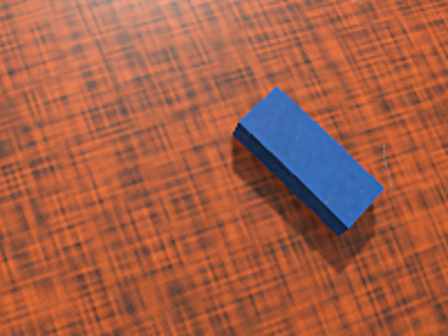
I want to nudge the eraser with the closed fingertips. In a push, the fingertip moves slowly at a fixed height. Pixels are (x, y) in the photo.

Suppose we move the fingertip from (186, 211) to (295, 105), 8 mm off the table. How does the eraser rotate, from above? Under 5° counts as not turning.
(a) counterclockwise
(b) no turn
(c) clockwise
c
